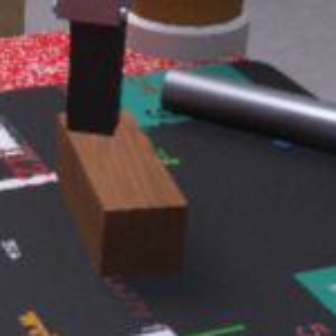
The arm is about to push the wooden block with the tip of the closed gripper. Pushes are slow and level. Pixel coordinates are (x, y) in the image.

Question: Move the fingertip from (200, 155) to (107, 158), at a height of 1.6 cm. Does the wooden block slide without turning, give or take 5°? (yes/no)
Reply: no

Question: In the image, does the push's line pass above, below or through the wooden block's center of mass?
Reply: Above it

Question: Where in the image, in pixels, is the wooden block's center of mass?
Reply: (115, 188)

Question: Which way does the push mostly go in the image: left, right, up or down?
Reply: left
